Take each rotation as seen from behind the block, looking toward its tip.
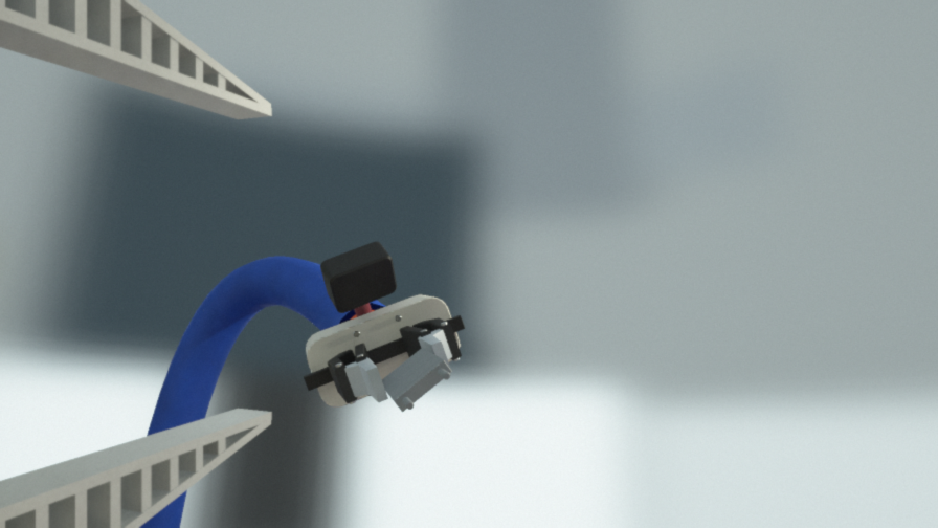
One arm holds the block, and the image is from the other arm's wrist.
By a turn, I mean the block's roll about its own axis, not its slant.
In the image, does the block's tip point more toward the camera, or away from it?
Toward
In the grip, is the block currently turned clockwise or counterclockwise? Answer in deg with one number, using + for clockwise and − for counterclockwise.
17
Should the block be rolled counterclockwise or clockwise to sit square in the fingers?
Counterclockwise
